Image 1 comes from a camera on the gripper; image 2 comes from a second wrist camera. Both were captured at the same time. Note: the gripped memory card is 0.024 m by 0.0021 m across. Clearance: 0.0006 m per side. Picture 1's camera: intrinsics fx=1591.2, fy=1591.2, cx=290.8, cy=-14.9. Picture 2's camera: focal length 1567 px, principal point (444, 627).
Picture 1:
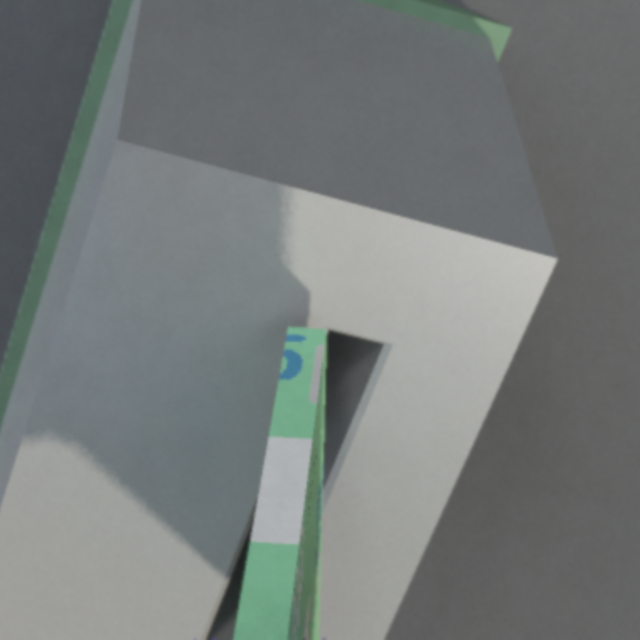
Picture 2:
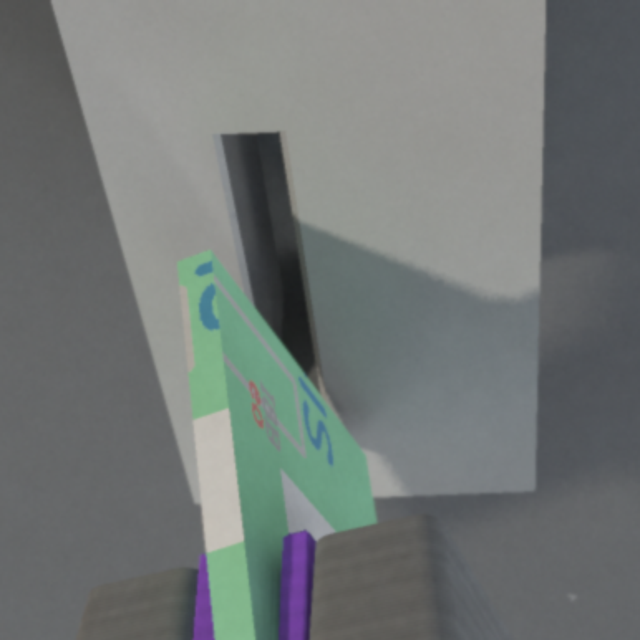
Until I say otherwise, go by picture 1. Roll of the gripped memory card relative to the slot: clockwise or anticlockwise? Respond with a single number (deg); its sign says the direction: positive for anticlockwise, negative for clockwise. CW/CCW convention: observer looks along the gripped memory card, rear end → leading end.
17

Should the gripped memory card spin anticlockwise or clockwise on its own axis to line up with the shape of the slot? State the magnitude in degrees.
Clockwise, 17°

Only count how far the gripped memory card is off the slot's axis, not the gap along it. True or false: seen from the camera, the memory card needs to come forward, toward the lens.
False

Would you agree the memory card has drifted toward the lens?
Yes

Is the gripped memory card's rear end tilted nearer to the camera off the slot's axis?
Yes

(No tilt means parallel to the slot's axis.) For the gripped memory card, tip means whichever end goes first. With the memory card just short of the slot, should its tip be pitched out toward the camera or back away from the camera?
Out toward the camera

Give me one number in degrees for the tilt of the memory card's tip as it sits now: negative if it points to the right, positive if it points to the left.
-6°

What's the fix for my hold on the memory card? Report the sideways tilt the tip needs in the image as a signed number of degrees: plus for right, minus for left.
-6°
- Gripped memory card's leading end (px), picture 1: (303, 515)
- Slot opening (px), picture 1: (288, 508)
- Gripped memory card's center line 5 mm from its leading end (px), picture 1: (296, 570)
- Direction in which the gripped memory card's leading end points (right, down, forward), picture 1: [0.08, -0.28, 0.96]
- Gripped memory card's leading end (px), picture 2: (281, 366)
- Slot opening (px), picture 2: (278, 297)
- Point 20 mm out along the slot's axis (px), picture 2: (264, 560)
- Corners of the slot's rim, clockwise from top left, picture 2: (220, 138), (279, 136), (324, 425), (277, 427)
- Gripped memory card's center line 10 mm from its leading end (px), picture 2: (299, 499)
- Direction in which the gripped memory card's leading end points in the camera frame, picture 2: [-0.15, -0.88, 0.45]
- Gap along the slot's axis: 3 mm
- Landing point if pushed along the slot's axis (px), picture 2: (282, 326)
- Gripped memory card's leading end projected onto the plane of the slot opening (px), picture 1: (302, 475)

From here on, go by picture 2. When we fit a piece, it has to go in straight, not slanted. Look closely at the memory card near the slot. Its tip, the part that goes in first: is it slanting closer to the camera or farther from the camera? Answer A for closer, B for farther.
A

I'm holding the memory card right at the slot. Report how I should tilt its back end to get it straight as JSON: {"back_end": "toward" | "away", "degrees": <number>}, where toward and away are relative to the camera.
{"back_end": "toward", "degrees": 4}
